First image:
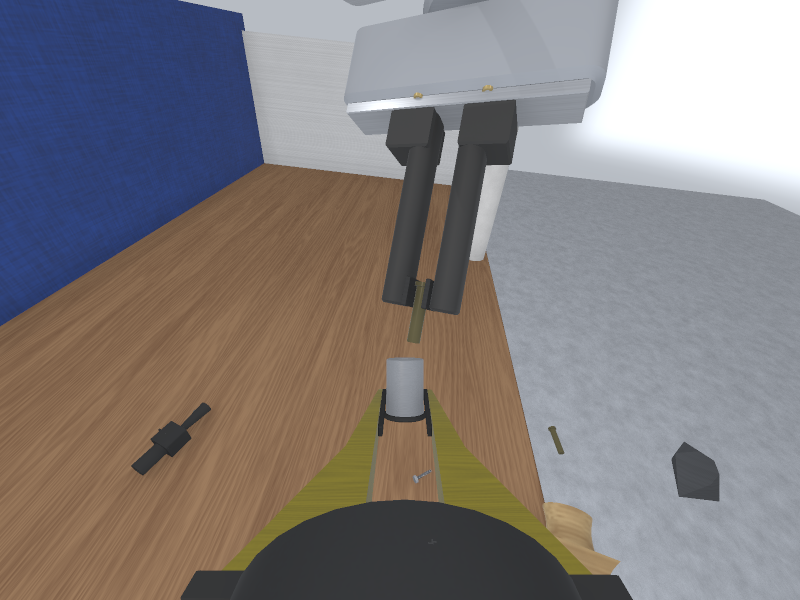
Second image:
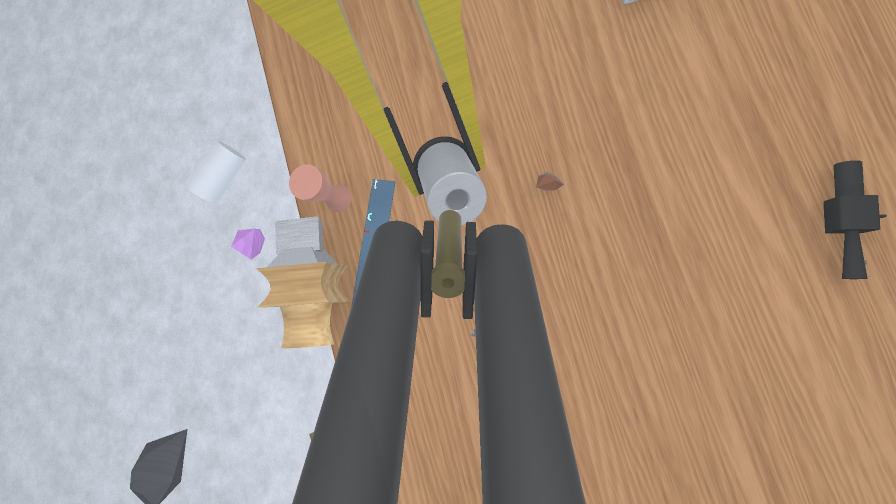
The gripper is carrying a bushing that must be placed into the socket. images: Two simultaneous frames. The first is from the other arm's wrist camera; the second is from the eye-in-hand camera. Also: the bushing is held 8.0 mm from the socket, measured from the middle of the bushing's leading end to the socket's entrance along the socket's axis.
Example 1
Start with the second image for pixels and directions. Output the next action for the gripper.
Swing the bushing's tail end 11° right and 4° to the far side, pivoting on its tip. Shift the bushing 0.41 cm right. Then guide it straight in.
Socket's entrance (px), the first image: (404, 358)
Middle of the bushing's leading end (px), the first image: (413, 342)
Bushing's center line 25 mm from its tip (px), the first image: (422, 292)
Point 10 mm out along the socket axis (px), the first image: (404, 338)
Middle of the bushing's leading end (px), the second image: (450, 220)
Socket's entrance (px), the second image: (457, 200)
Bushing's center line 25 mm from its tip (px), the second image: (448, 271)
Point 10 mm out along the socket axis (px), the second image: (464, 216)
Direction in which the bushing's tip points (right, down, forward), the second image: [0.02, -0.55, 0.84]
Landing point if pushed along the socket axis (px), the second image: (445, 207)
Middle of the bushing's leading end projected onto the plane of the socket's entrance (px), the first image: (413, 358)
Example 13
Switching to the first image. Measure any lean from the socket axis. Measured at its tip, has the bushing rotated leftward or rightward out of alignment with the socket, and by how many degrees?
Leftward, 11°
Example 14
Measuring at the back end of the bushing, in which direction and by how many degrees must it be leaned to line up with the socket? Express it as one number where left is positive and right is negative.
+11°
